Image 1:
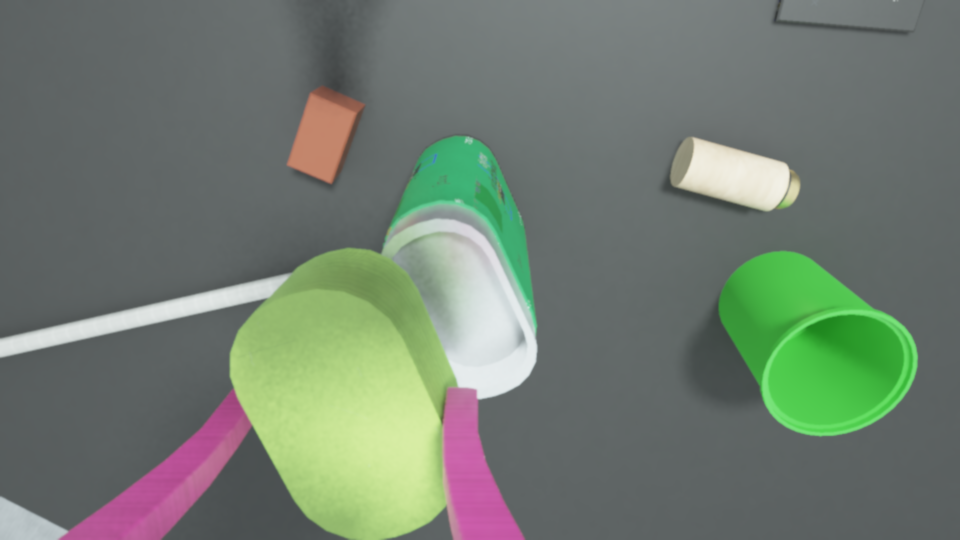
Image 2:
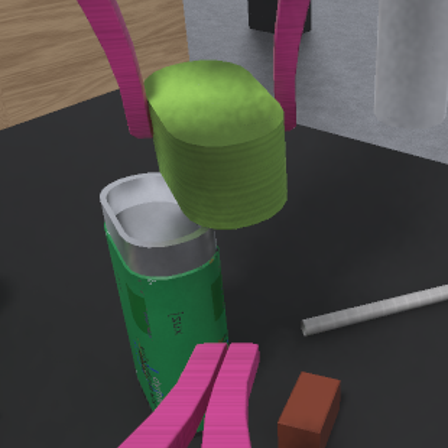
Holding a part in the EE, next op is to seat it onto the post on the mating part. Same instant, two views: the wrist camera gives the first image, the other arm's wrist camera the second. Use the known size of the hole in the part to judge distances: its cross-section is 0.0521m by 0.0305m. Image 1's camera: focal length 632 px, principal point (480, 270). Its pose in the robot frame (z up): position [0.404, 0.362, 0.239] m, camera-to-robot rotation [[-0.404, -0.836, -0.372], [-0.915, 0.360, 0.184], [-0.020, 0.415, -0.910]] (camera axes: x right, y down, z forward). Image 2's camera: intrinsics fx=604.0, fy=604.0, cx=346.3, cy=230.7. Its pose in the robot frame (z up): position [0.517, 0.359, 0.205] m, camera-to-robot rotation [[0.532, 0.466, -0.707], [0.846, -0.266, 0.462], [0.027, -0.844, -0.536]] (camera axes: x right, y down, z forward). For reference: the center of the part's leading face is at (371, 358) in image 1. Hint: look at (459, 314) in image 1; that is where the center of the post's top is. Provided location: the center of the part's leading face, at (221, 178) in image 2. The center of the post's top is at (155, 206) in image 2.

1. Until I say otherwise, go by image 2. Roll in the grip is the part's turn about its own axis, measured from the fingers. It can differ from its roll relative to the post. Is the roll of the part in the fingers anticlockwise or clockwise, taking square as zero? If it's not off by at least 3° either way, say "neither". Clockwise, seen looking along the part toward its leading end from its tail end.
anticlockwise
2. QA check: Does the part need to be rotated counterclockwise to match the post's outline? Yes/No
Yes
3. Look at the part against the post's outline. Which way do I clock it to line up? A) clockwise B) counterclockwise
B
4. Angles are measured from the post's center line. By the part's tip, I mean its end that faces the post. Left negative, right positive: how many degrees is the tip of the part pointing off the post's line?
2°
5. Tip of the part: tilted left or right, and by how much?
Right by 2°
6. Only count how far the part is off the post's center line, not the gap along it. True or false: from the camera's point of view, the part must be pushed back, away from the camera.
False
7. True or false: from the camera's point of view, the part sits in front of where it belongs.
False
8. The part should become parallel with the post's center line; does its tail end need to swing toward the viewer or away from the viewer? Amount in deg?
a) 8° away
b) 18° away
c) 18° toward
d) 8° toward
a
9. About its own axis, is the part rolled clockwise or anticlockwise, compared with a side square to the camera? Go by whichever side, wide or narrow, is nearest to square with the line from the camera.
anticlockwise
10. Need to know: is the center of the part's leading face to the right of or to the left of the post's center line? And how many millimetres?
right, 22.6 mm
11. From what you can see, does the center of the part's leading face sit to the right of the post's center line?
yes
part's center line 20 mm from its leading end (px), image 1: (356, 397)
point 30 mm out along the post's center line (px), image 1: (451, 386)
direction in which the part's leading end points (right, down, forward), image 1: [0.00, -0.29, 0.96]
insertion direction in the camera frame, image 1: [0.02, -0.42, 0.91]
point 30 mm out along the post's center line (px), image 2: (140, 120)
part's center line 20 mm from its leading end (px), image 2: (214, 127)
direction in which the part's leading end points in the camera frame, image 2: [-0.03, 0.76, 0.65]
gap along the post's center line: 3.9 mm
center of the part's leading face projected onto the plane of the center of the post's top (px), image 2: (222, 188)
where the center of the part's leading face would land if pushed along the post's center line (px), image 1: (374, 350)
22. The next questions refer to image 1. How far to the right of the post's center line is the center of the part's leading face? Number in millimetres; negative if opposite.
-18.6
